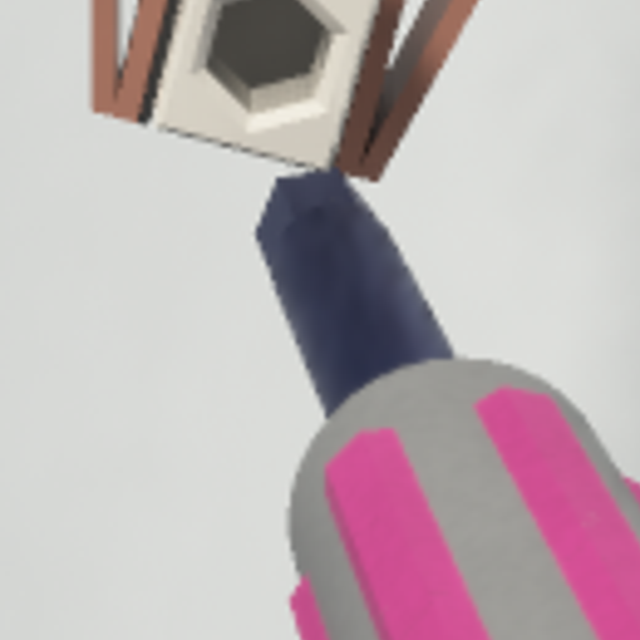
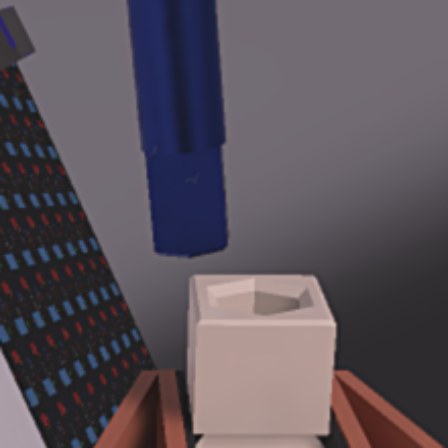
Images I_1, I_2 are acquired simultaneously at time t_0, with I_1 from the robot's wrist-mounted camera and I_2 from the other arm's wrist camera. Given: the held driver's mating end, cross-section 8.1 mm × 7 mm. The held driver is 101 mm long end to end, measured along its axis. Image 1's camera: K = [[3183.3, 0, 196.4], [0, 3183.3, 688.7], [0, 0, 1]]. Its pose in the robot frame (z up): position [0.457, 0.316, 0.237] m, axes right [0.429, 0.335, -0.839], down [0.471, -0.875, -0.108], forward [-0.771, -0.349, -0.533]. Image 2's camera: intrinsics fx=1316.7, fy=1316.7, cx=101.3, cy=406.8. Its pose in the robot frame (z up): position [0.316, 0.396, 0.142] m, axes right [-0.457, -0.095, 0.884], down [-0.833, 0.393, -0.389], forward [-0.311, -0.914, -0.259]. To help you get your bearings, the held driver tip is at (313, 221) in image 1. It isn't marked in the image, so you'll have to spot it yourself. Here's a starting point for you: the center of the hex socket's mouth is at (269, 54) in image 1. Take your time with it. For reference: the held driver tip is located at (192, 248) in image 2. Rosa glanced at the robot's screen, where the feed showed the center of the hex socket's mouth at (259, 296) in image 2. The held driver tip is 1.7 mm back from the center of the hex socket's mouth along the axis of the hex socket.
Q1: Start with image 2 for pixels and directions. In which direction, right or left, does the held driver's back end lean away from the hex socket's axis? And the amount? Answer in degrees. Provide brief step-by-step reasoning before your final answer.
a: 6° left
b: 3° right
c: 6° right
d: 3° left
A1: Tip at (192, 248)
20 mm back along its center line: (174, 35)
If it were straight, that would be at (198, 34)
The difference has a component of 24.1 px left
At about 11.04 px/mm, that's 24.1 / 11.04 = 2.2 mm
Its back end leans asin(2.2 / 20) = 6° that way, so its tip points right
So: a

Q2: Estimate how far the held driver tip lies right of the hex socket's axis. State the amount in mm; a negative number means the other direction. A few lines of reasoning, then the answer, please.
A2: Tip at (192, 248), hex socket at (259, 296)
Gap along the axis ≈ 1.7 mm
Pushed straight in, it lands at (191, 264)
Its miss has a component of 68.6 px left
Scale that way ≈ 10.72 px/mm
Offset = 68.6 / 10.72 = 6.4 mm
So: -6.4

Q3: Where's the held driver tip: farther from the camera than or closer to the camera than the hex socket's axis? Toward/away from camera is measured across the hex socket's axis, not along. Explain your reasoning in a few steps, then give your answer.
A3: Tip at (192, 248), hex socket at (259, 296)
Gap along the axis ≈ 1.7 mm
Pushed straight in, it lands at (191, 264)
Its miss has a component of 29.5 px farther from the camera
Scale that way ≈ 3.26 px/mm
Offset = 29.5 / 3.26 = 9.0 mm
So: Farther
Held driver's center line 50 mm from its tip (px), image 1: (439, 489)
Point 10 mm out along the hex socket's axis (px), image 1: (271, 83)
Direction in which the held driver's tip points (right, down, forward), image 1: [-0.10, -0.41, 0.91]
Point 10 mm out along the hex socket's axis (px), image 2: (264, 187)
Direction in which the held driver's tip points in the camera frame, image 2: [0.11, 0.92, 0.38]
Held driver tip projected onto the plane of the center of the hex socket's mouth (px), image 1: (312, 216)

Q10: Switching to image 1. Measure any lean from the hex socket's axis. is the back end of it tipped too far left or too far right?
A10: right
